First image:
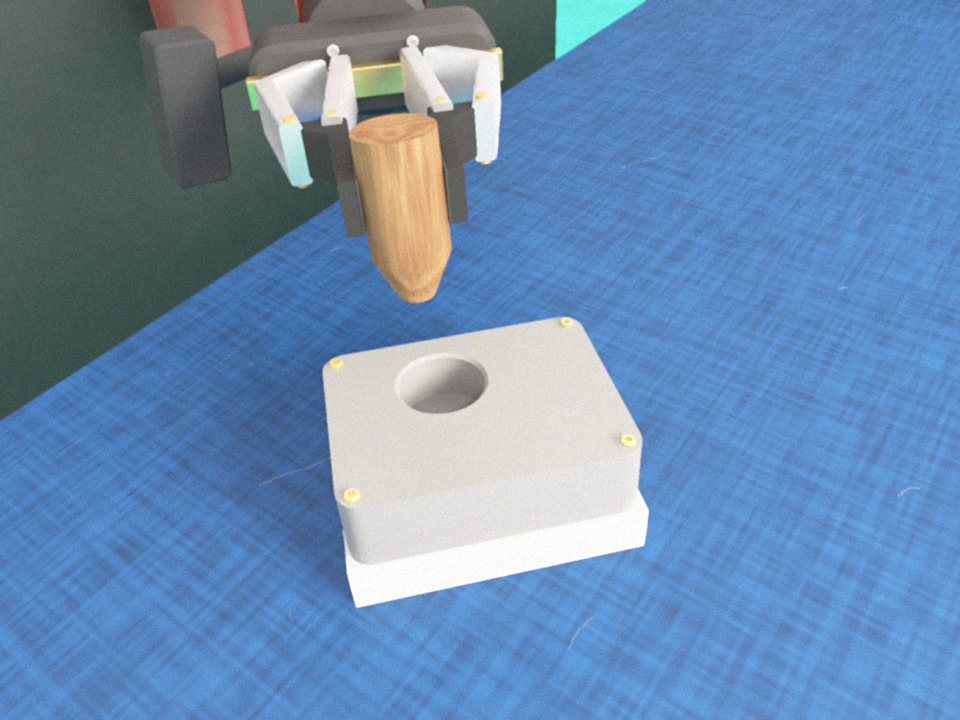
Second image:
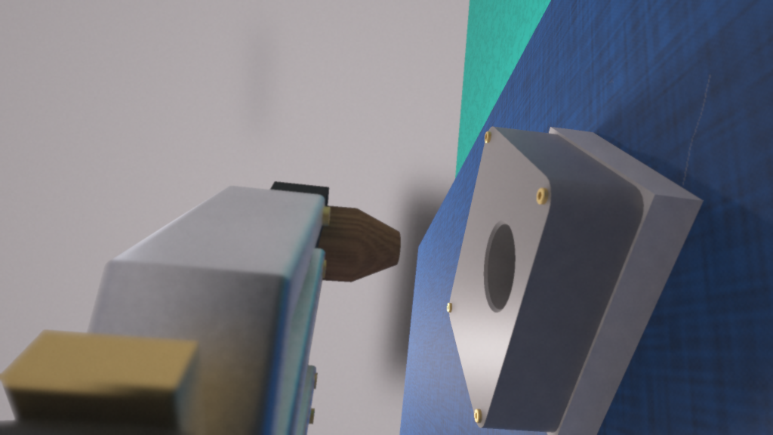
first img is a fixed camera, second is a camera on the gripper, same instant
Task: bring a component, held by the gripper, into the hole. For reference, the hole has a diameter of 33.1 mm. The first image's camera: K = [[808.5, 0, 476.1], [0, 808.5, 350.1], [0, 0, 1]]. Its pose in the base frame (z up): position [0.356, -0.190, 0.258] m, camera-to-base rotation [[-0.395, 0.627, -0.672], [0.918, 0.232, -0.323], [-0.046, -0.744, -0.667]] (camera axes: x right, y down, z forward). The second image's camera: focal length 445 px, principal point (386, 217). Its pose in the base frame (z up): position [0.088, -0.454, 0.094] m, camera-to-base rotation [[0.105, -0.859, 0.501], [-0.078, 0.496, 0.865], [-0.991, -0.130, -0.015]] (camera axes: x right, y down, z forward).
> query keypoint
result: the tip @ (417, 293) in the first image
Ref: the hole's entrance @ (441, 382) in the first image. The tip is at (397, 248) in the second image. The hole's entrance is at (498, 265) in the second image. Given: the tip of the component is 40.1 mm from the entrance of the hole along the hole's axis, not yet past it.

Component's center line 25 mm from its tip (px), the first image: (407, 228)
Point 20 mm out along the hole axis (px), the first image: (436, 340)
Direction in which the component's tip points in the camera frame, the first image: [0.09, 0.82, 0.56]
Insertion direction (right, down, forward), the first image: [0.06, 0.79, 0.61]
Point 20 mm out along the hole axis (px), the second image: (447, 261)
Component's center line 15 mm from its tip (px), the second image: (357, 245)
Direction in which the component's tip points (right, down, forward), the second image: [0.99, 0.08, 0.15]
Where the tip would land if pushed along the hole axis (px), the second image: (502, 258)
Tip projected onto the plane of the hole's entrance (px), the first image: (428, 381)
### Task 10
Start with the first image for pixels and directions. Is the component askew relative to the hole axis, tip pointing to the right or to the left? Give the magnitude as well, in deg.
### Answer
1° right
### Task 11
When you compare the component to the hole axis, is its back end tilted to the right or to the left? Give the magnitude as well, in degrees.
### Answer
1° left
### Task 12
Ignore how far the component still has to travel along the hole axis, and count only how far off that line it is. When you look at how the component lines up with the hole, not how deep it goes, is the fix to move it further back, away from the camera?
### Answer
No
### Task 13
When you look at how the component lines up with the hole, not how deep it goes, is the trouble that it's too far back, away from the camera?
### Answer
Yes
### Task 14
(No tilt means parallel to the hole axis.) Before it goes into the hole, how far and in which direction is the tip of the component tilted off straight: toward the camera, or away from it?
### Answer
4° toward the camera
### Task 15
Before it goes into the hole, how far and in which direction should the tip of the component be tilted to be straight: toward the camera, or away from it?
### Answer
4° away from the camera
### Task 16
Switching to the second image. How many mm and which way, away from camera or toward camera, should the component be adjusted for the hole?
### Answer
4 mm away from the camera.
